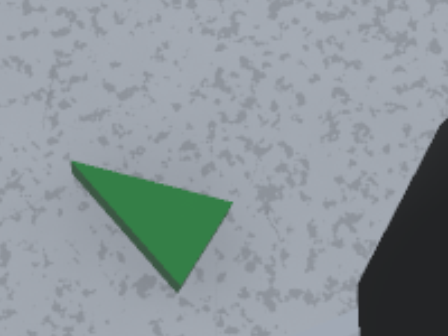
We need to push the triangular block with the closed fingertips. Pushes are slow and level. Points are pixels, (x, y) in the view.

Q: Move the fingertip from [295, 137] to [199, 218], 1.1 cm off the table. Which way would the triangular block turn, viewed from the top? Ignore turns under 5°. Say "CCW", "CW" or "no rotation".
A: CW
